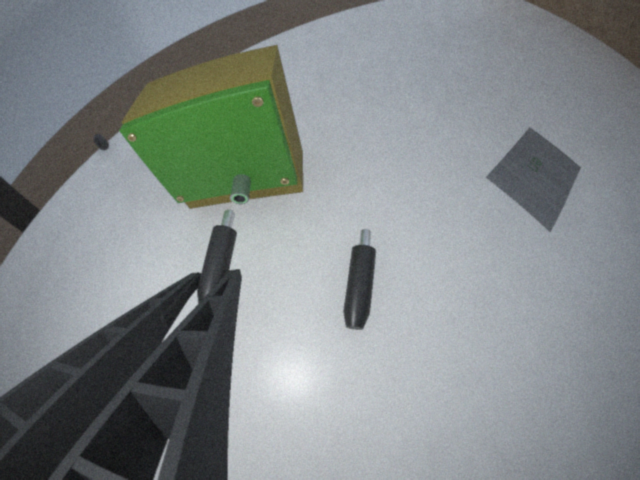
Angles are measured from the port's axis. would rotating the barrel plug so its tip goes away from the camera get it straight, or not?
yes
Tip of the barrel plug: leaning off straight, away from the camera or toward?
Toward
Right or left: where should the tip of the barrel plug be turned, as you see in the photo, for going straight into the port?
left
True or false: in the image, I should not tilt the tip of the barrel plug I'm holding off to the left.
False
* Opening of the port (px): (239, 198)
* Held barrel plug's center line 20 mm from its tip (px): (220, 248)
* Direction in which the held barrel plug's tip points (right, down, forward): [0.07, -0.89, 0.46]
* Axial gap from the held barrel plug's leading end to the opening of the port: 7.5 mm
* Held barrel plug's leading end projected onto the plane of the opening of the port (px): (231, 199)
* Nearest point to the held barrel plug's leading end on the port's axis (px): (237, 211)
